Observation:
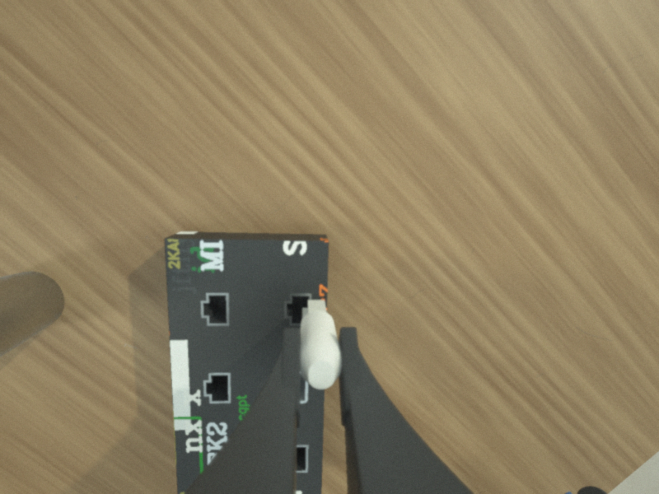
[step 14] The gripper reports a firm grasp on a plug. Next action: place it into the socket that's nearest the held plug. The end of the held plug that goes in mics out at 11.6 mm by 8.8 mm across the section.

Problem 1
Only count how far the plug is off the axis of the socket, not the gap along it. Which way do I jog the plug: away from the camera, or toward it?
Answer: toward

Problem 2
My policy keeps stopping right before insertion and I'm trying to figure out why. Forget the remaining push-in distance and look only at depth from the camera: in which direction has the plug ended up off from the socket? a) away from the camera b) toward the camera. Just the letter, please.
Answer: a

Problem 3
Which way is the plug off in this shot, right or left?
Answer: It's off to the right.
